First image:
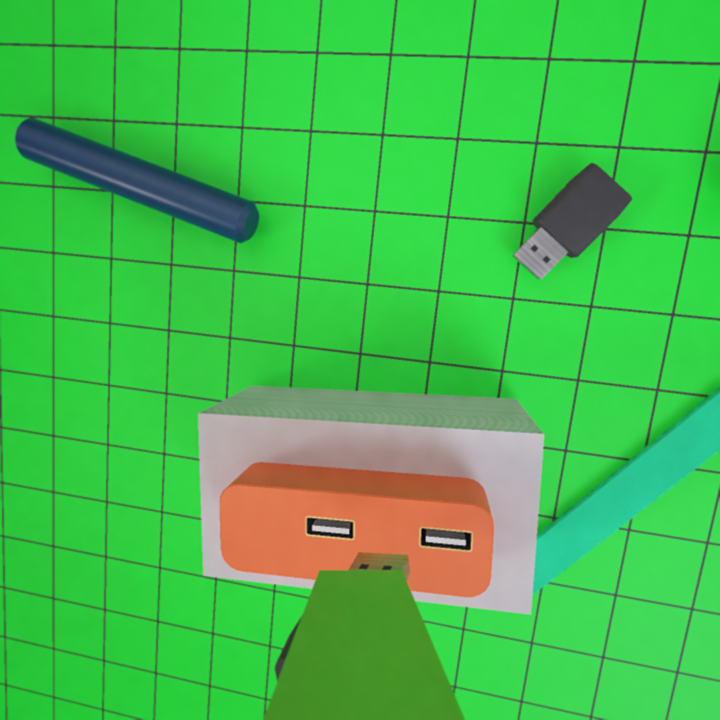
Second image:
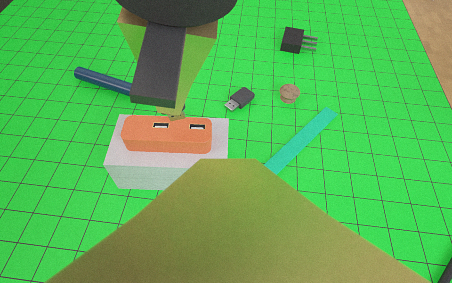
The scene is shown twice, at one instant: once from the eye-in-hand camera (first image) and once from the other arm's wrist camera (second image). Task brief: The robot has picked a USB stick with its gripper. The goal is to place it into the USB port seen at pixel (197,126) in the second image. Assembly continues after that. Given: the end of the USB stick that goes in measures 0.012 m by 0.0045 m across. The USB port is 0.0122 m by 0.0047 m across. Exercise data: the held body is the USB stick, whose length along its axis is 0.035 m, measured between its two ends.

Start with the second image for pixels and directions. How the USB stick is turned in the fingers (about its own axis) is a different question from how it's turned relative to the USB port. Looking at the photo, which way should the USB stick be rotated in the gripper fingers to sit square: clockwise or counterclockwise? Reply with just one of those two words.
clockwise
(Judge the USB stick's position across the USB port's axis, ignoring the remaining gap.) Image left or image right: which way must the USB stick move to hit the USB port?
Image right
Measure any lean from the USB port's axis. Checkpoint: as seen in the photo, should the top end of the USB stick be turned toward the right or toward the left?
right
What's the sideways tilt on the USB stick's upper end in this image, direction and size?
Left, 11°
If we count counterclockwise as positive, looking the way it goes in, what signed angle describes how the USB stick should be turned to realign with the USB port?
-10°
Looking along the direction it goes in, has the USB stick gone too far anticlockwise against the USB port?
Yes
